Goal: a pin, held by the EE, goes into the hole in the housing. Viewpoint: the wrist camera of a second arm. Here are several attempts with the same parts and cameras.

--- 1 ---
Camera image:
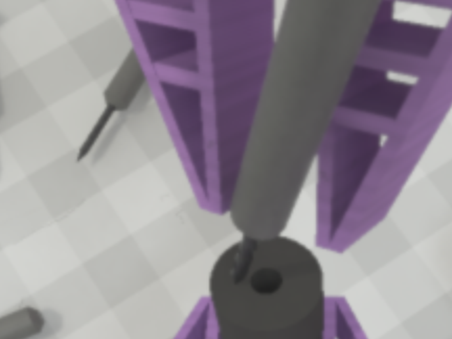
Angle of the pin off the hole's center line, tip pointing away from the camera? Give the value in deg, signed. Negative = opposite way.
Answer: +9.6
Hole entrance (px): (266, 280)
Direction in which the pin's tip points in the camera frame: [-0.26, 0.36, 0.90]

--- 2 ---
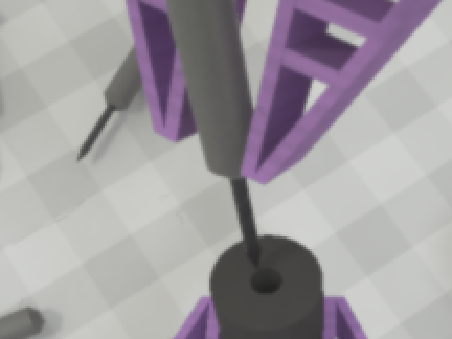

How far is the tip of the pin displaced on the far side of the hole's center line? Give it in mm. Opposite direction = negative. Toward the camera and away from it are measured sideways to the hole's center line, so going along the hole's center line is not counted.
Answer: +2.4

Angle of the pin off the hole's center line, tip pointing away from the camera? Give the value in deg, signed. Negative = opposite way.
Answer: -10.8
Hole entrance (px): (266, 280)
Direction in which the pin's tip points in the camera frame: [0.07, 0.62, 0.78]

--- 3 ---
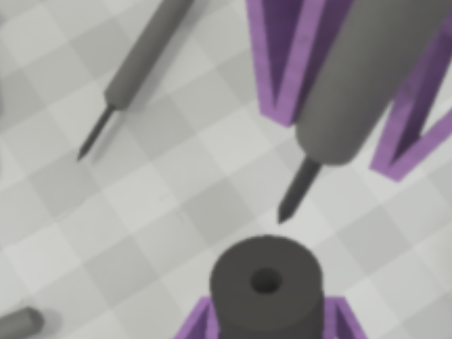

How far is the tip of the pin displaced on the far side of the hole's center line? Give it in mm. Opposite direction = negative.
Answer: -1.8

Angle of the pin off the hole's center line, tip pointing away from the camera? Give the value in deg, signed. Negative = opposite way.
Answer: +11.3
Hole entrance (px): (266, 280)
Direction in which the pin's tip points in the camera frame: [-0.32, 0.32, 0.89]

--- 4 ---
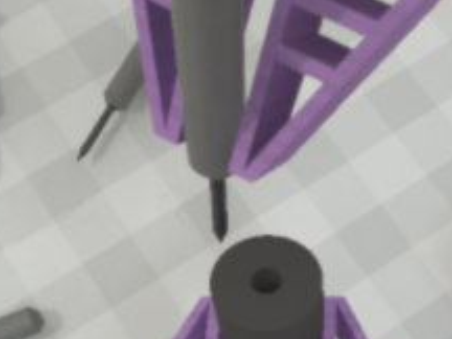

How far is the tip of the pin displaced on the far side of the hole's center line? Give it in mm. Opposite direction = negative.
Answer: +7.8

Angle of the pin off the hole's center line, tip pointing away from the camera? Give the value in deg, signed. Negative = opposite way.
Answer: +4.2
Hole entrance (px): (266, 280)
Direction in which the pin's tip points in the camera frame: [-0.10, 0.43, 0.90]

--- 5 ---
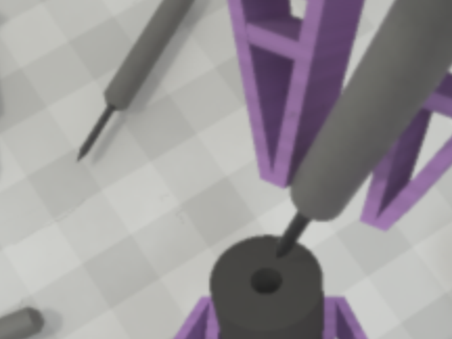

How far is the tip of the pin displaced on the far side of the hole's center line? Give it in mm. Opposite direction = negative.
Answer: +2.7

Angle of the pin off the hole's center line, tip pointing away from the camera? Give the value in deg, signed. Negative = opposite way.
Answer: +13.6
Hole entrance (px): (266, 280)
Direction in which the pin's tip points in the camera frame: [-0.32, 0.28, 0.91]

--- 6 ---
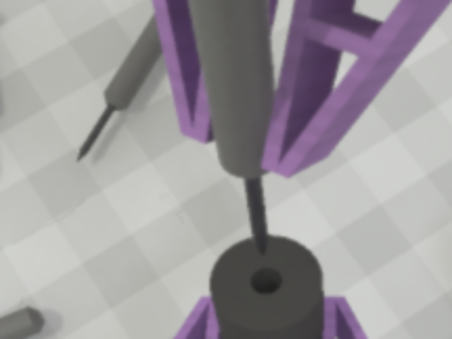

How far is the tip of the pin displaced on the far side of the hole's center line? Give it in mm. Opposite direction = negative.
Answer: 0.0

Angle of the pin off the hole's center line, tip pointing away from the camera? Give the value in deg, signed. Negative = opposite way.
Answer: 0.0
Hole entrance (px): (266, 280)
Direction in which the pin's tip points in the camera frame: [0.00, 0.48, 0.88]

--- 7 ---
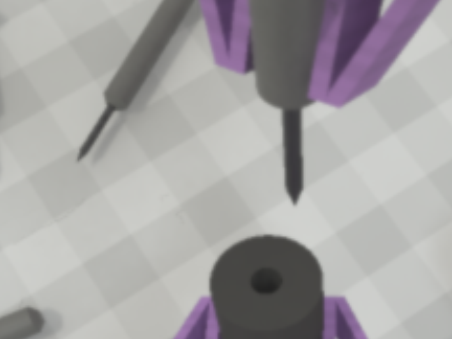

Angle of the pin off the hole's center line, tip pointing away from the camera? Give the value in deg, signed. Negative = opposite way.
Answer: +0.7
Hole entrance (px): (266, 280)
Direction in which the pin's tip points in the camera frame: [-0.02, 0.47, 0.88]
